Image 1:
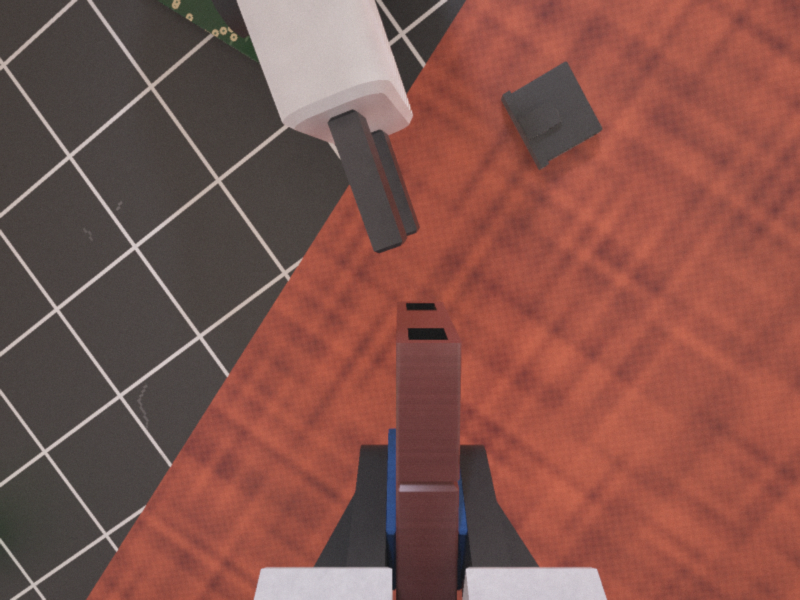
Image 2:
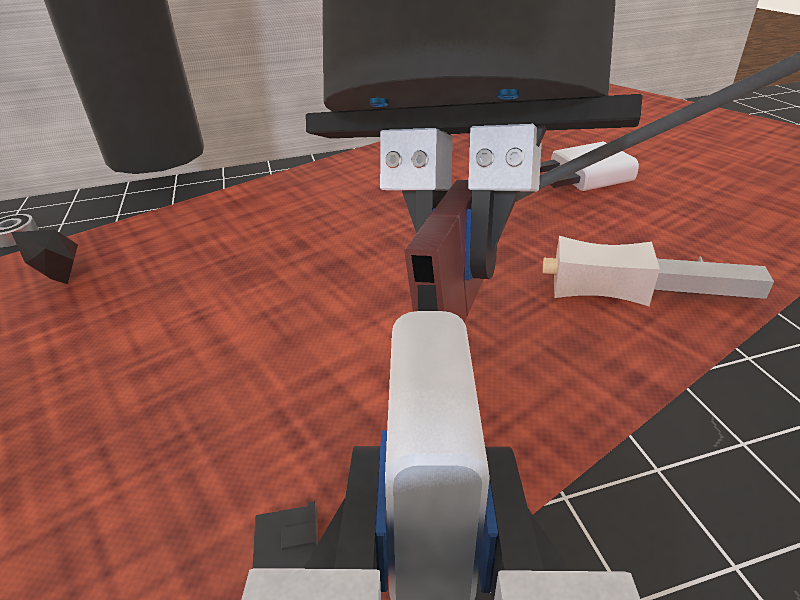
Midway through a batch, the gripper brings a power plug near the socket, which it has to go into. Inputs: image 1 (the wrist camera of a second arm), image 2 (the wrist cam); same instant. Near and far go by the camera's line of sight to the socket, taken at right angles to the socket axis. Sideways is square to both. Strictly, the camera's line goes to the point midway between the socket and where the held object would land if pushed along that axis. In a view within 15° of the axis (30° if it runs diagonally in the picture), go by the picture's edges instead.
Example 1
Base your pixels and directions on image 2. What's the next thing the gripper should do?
Tilt the power plug's rear end 17 degrees to the left and 10 degrees further from the camera, pivoting on its tip. Roll it 7 degrees anticlockwise, as seen from its rear end. Shift the power plug 3 mm to the left and 2 mm further from the camera. Then slide it straight in.
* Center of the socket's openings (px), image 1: (423, 318)
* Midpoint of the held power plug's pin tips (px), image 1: (401, 240)
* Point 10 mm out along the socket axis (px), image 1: (424, 255)
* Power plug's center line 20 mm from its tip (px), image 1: (357, 114)
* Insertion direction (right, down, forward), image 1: [0.00, 0.99, 0.16]
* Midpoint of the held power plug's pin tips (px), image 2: (425, 335)
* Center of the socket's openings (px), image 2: (427, 306)
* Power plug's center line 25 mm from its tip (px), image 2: (428, 409)
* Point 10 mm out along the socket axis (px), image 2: (415, 328)
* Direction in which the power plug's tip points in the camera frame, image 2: [0.02, -0.53, 0.85]
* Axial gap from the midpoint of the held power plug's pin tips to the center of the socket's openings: 12 mm
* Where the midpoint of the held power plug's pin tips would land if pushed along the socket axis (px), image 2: (440, 307)
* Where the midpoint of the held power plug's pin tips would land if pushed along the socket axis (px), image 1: (401, 318)
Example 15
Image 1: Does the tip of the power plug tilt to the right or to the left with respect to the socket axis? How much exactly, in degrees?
19 degrees right
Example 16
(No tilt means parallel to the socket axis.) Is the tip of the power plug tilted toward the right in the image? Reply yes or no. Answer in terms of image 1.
yes
